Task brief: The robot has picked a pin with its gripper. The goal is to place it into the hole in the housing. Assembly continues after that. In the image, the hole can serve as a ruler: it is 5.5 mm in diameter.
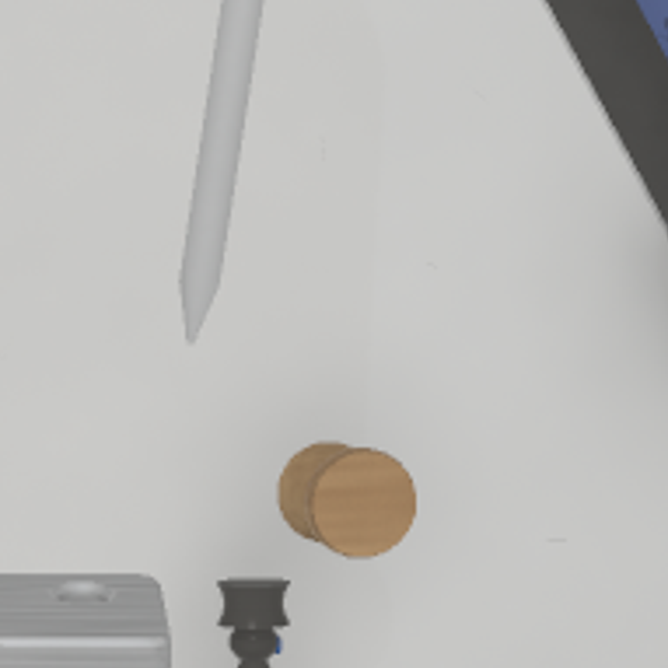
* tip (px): (189,344)
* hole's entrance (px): (82,592)
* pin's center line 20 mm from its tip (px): (223,128)
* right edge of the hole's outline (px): (109,593)
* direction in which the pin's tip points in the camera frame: [-0.14, 0.97, 0.18]
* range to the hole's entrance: 16.0 cm
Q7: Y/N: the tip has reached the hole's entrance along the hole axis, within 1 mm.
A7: no
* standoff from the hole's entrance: 24.5 mm
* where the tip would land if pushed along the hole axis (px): (181,590)
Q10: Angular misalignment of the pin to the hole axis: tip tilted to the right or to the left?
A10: left
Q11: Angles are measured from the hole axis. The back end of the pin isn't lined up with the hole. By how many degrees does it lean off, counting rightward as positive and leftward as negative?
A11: +7°
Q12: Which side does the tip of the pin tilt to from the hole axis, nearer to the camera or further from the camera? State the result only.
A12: nearer
